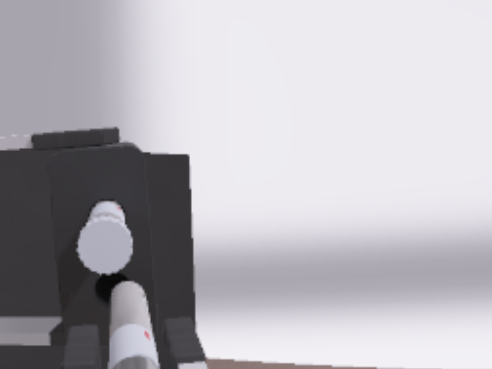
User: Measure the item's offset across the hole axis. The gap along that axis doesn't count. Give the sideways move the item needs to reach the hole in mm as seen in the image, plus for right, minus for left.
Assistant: -4 mm
